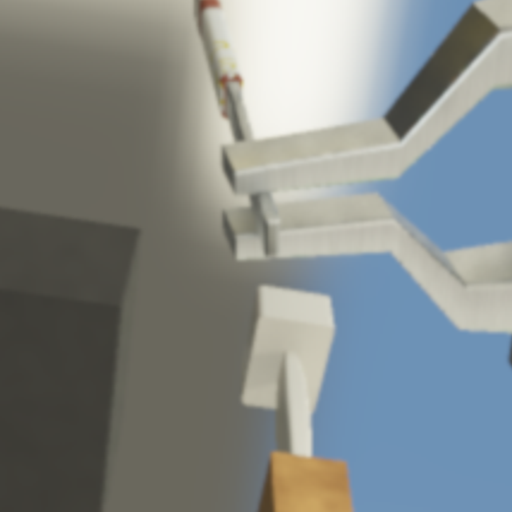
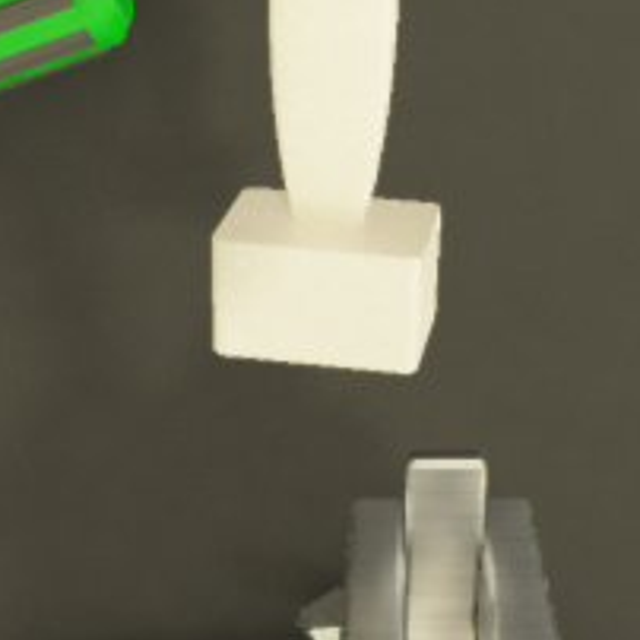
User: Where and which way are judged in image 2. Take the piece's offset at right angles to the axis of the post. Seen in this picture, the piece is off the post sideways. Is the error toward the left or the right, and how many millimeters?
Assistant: Toward the left, 10 mm
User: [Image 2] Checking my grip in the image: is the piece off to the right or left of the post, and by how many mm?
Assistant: Left, 10 mm
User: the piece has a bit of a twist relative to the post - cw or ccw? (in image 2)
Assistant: cw
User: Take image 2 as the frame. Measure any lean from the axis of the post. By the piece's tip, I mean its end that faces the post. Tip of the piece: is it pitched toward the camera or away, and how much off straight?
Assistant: Toward, 6°
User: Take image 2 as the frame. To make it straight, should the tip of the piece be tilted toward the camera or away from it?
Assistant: The tip should be tilted 6° away from the camera.
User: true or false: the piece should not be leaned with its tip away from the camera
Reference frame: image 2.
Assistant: false
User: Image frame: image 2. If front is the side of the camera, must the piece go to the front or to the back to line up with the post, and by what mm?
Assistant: To the back, 1 mm.
